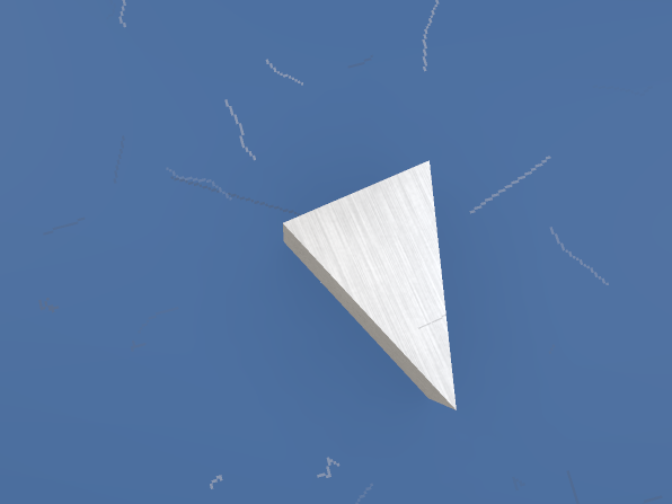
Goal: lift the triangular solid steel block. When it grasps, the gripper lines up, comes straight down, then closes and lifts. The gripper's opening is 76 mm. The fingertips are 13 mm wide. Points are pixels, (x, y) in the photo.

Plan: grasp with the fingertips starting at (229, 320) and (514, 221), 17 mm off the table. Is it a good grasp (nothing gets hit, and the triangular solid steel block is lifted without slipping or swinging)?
Yes.
